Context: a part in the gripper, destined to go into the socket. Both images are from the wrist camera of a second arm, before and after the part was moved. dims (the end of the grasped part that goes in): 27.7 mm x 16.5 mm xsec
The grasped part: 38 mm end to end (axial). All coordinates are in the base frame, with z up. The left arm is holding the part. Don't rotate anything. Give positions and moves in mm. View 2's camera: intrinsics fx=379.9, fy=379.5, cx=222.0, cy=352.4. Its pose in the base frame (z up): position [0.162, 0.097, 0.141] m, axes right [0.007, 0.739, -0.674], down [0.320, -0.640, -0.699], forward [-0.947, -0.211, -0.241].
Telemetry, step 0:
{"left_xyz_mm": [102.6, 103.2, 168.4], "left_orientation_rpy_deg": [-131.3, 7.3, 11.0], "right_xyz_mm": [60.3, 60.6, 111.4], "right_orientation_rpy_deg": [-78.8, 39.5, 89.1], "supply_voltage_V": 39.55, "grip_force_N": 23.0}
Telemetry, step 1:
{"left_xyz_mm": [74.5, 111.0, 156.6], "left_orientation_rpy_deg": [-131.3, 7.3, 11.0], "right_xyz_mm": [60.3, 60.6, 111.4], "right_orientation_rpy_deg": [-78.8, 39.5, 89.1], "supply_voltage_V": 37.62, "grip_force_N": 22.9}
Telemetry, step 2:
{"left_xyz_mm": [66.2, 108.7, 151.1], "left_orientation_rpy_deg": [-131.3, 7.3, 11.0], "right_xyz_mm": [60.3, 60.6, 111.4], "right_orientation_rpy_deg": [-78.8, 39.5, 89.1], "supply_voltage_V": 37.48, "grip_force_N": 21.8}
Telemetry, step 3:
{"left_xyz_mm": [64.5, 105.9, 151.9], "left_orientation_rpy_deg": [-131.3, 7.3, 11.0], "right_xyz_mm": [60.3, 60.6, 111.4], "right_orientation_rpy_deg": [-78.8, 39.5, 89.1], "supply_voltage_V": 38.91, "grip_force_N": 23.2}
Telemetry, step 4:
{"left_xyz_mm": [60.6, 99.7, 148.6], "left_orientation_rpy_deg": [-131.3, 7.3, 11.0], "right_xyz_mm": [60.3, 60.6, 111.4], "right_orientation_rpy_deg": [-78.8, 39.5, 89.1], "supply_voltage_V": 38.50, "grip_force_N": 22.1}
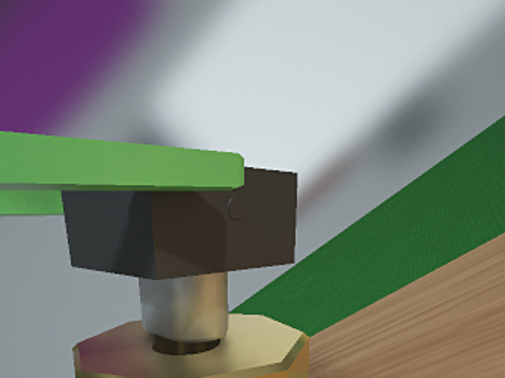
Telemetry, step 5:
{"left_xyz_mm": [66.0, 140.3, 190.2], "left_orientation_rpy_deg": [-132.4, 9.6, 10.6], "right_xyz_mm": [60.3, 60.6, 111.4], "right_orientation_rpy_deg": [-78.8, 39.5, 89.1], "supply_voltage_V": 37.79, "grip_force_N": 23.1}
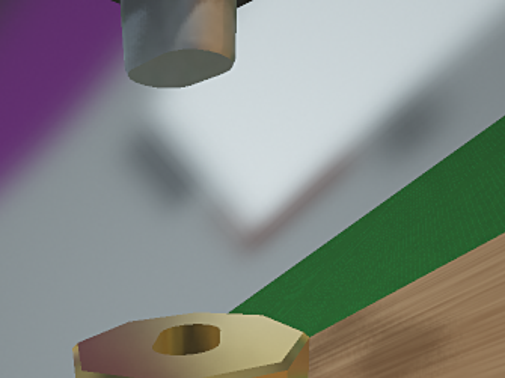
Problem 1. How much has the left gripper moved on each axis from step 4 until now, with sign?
[5.4, 40.6, 41.6]
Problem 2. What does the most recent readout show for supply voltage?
37.79 V
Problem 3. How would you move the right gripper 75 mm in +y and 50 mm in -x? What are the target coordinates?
[10.3, 135.6, 111.4]
